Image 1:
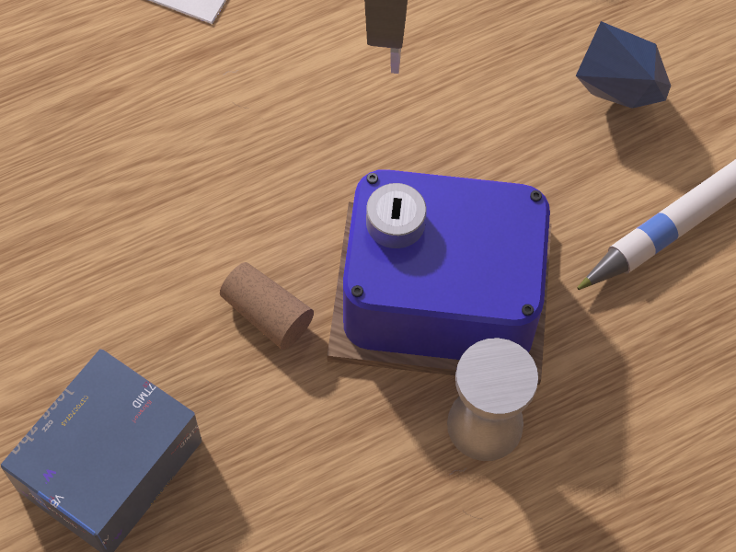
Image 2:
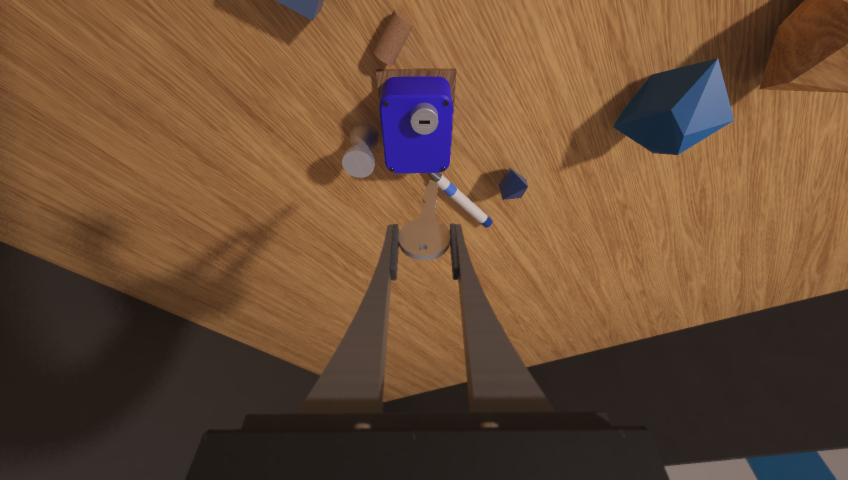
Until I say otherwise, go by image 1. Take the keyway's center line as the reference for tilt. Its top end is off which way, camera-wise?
Toward the camera.

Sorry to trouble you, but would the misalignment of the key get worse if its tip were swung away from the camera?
Yes

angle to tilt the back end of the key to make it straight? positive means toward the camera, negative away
-5°

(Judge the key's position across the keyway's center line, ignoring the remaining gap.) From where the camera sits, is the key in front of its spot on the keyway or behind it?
behind

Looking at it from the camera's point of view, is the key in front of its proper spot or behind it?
behind

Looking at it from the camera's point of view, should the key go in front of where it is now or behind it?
front

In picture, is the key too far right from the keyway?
No
